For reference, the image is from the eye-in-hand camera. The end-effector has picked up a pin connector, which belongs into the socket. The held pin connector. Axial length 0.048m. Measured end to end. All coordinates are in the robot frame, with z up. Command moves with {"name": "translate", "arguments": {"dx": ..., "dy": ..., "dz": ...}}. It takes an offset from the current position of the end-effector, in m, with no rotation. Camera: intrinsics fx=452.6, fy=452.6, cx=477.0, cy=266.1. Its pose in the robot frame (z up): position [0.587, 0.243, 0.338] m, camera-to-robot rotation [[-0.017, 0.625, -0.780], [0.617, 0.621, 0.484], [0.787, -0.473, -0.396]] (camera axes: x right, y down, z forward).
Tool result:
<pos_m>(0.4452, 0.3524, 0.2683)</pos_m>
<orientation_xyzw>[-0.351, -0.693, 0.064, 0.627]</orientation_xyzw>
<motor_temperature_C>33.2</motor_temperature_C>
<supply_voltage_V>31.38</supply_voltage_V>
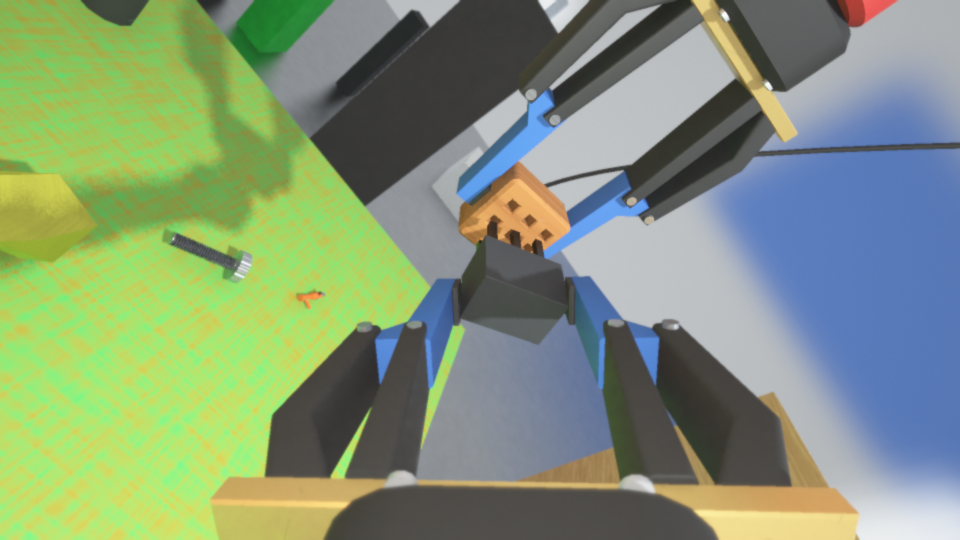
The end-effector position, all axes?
(0.4452, 0.3524, 0.2683)
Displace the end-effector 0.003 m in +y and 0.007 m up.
{"name": "translate", "arguments": {"dx": 0.0000, "dy": 0.0030, "dz": 0.0070}}
